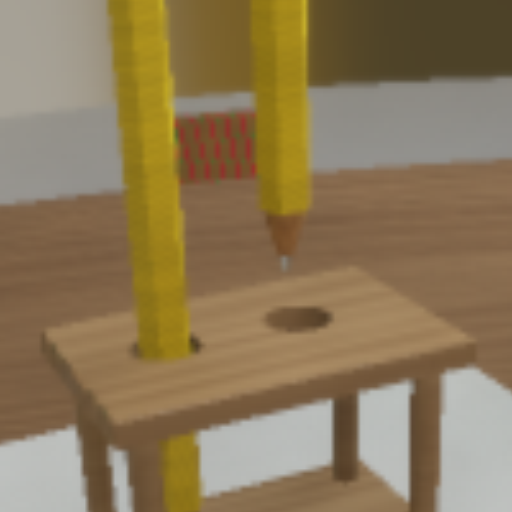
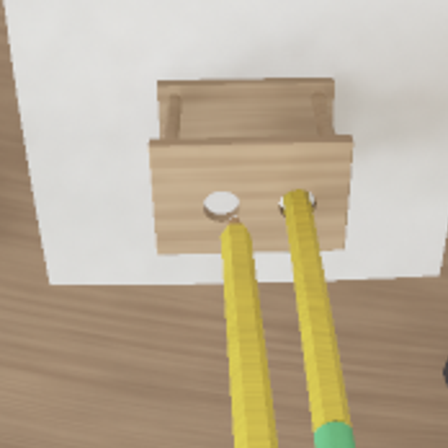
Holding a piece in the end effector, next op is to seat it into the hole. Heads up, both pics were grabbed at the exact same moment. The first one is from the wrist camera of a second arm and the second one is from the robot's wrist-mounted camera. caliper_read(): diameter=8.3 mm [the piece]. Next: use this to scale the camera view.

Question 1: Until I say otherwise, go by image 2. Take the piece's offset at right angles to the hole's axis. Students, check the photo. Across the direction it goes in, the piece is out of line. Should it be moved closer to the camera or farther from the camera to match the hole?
Farther
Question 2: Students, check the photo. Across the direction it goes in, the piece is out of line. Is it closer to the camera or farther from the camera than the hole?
Closer
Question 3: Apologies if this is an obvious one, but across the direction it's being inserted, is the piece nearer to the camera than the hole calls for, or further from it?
nearer
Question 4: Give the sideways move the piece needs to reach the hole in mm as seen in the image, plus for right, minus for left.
-3.5 mm
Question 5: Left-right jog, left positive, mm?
3.5 mm
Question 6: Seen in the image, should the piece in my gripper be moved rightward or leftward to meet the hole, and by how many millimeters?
Leftward, 3.5 mm
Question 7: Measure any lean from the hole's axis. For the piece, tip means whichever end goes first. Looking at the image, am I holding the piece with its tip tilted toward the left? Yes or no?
Yes
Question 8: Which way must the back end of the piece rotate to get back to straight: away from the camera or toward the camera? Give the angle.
Away from the camera, 5°
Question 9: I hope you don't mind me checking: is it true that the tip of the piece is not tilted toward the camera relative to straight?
Yes
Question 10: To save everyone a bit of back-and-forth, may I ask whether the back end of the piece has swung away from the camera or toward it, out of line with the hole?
Toward
